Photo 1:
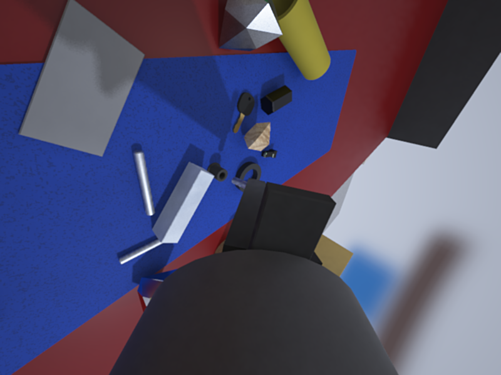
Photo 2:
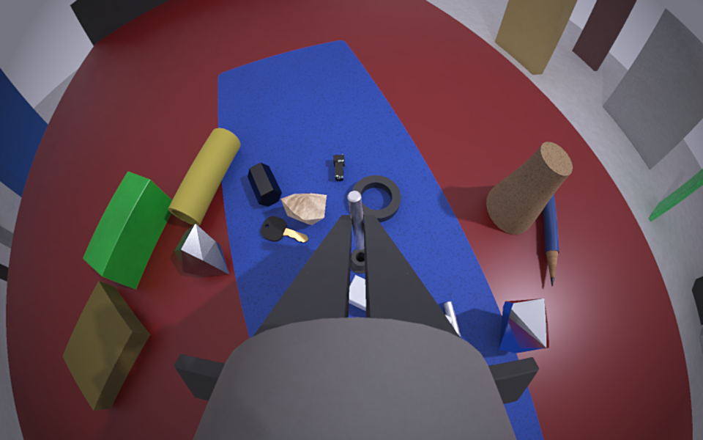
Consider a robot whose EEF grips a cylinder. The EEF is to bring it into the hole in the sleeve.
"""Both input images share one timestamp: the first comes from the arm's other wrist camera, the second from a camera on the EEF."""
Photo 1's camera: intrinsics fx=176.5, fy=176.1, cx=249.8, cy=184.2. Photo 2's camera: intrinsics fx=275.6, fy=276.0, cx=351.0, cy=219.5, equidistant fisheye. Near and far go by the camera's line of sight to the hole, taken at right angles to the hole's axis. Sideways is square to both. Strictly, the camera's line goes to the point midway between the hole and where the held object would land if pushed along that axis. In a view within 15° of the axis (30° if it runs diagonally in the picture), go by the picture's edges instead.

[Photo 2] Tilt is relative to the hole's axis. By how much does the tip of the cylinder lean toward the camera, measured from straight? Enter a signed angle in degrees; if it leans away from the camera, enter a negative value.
6°

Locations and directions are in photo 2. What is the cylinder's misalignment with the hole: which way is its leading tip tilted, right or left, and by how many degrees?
Right, 4 degrees

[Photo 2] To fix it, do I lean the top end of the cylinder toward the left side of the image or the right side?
Right side

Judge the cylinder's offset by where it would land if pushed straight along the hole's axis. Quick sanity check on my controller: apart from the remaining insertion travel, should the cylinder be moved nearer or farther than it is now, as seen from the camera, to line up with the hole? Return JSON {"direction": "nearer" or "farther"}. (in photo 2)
{"direction": "nearer"}
